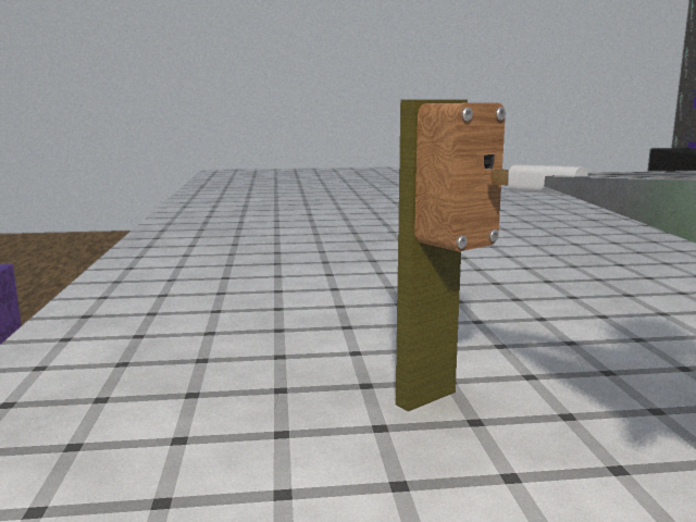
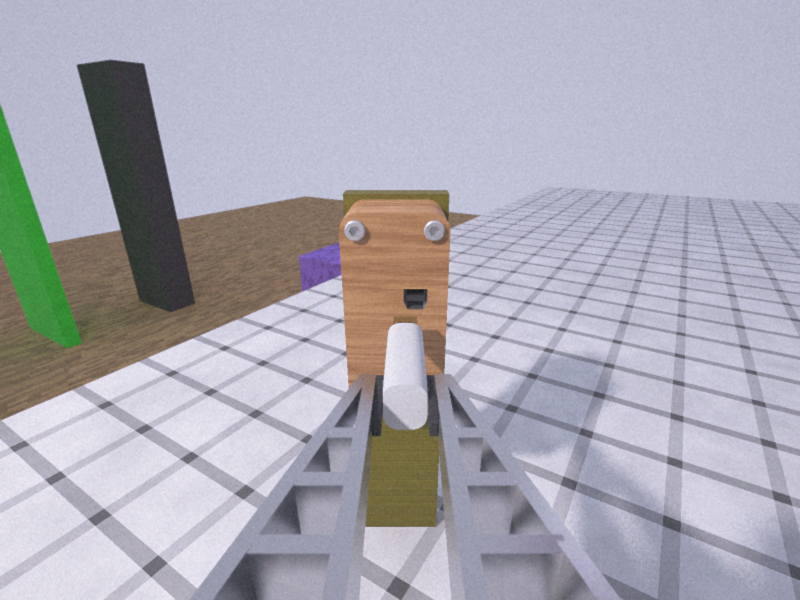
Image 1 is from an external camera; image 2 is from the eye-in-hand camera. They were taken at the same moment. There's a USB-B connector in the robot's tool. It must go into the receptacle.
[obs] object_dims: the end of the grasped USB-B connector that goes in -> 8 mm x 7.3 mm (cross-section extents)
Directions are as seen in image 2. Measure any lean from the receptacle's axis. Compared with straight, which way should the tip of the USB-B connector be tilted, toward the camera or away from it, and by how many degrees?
Toward the camera, 2°
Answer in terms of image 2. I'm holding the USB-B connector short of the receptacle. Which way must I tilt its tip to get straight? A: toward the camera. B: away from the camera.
A
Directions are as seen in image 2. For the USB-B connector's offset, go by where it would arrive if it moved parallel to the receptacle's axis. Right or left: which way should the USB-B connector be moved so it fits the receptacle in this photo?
right
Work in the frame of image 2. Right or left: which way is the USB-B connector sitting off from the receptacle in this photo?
left
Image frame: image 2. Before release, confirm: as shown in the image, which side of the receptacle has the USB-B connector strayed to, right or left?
Left
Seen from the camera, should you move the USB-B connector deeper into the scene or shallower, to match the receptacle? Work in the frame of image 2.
Shallower
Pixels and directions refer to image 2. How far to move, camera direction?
7 mm toward the camera.
